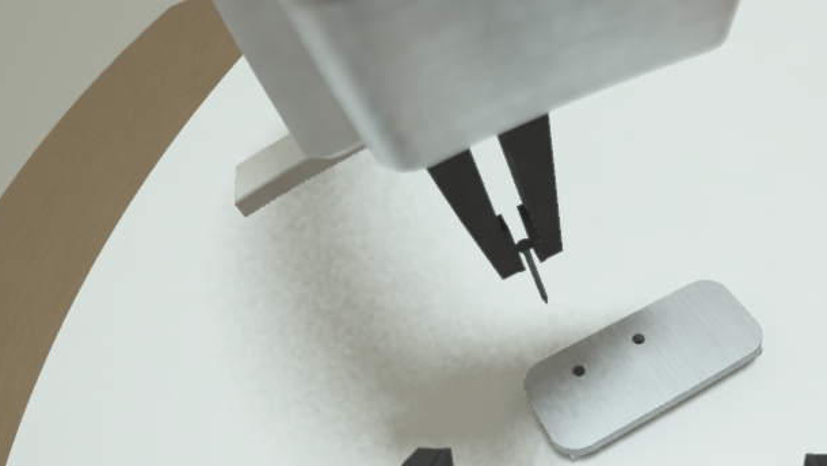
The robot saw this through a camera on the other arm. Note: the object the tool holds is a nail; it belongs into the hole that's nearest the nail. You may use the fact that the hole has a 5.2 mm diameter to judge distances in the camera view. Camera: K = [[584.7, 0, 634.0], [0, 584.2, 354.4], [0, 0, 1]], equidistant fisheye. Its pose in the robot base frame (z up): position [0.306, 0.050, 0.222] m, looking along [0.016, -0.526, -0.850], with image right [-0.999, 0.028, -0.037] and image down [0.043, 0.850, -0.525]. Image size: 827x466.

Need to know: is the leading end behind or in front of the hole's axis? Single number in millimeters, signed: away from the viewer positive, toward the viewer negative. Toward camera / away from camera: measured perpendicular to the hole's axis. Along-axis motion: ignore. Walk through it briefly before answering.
Leading end at (547, 303), hole at (578, 370)
Gap along the axis ≈ 40.4 mm
Pushed straight in, it lands at (562, 360)
Its miss has a component of 13.8 px away from the viewer
Scale that way ≈ 2.01 px/mm
Offset = 13.8 / 2.01 = 6.9 mm
So: 6.9
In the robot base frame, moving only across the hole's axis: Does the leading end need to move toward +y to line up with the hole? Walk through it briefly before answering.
Move to the right ≈ 5.8 mm, along [-0.97, -0.24, 0.00]
Move away from the viewer ≈ -6.9 mm, along [0.24, -0.97, 0.00]
y: 5.8 × -0.24 + -6.9 × -0.97 = 5.3 mm
So: yes
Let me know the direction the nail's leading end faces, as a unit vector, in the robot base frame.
[-0.07, -0.03, -1.00]
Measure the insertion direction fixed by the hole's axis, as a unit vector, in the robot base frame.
[0.00, 0.00, -1.00]
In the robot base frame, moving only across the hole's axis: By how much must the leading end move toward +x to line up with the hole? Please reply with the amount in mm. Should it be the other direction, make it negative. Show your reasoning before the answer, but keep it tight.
Move to the right ≈ 5.8 mm, along [-0.97, -0.24, 0.00]
Move away from the viewer ≈ -6.9 mm, along [0.24, -0.97, 0.00]
x: 5.8 × -0.97 + -6.9 × 0.24 = -7.3 mm
So: -7.3
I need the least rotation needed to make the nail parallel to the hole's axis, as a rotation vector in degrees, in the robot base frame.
[2, -4, 0]
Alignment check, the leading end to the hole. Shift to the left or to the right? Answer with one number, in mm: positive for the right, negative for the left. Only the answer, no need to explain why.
5.8
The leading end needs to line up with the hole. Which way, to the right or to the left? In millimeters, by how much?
5.8 mm right
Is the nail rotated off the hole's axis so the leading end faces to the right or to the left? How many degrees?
4 deg right
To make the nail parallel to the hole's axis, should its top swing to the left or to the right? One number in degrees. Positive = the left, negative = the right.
-4
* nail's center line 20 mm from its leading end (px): (534, 270)
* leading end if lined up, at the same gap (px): (565, 314)
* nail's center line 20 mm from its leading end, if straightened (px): (538, 268)
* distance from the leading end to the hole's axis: 9.0 mm
